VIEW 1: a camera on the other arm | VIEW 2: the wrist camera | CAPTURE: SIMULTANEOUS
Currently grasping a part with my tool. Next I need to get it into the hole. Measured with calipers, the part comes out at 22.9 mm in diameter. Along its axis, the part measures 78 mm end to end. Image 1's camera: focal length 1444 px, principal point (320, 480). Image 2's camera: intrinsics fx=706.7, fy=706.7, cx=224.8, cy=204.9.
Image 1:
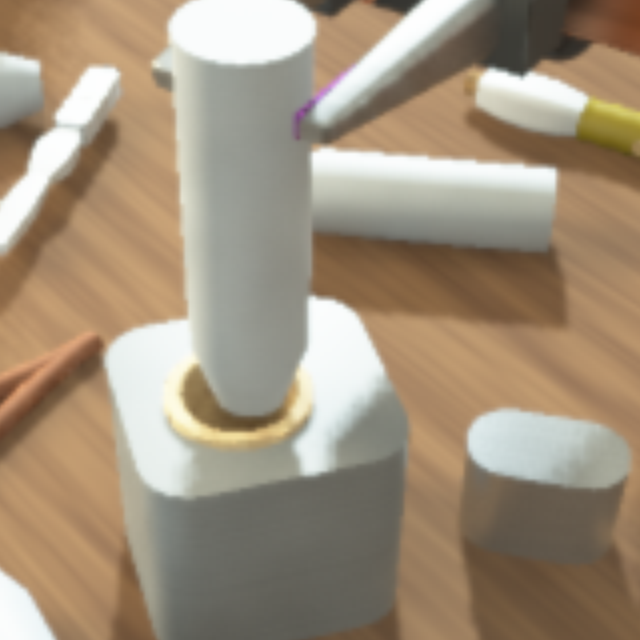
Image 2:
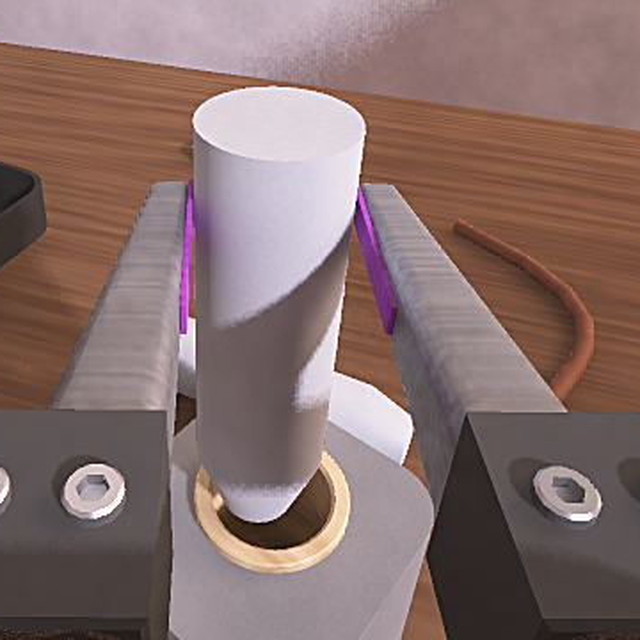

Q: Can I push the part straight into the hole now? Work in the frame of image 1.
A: Not yet. Shift the part 2.4 mm left and 1.6 mm away from the camera. Then push it straight in.
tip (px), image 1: (251, 393)
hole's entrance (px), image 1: (238, 389)
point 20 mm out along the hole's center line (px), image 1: (236, 310)
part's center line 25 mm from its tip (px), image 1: (248, 292)
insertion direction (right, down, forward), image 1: [-0.02, 0.70, 0.71]
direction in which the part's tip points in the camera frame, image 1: [-0.02, 0.70, 0.71]
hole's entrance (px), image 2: (271, 491)
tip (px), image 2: (256, 489)
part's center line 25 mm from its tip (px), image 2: (262, 399)
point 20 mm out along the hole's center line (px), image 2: (277, 420)
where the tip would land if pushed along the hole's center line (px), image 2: (256, 491)
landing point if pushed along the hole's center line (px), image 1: (251, 394)
